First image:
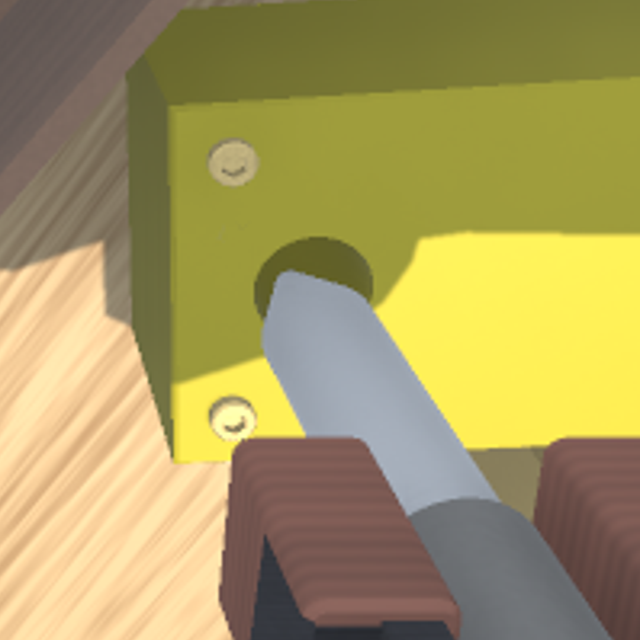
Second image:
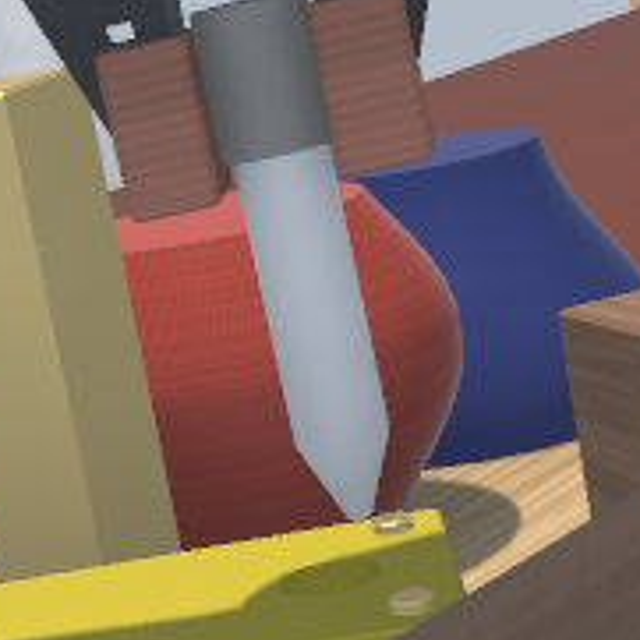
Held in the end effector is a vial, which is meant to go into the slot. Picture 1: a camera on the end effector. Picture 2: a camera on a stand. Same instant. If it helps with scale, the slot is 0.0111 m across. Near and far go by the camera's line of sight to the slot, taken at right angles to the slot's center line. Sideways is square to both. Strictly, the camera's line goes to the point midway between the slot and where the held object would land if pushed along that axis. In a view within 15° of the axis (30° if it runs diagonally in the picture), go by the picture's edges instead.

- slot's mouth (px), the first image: [313, 289]
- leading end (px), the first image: [289, 282]
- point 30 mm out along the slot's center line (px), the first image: [421, 488]
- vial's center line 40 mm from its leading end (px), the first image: [470, 593]
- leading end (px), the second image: [360, 516]
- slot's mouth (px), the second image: [330, 577]
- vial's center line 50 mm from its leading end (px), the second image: [252, 28]
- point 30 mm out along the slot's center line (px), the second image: [278, 299]
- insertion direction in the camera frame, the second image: [0.20, 0.96, 0.22]
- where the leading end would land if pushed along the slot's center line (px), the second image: [372, 586]
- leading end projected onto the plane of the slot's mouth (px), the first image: [268, 242]
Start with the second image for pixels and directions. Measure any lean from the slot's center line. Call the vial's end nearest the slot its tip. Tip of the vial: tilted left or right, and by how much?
Right by 2°
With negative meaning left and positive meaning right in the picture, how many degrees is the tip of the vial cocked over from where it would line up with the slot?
2°
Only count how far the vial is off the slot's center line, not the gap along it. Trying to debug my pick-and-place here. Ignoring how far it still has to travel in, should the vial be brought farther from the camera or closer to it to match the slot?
Farther
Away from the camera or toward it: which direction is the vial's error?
Toward the camera.
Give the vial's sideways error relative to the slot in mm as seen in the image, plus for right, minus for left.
+4.1 mm
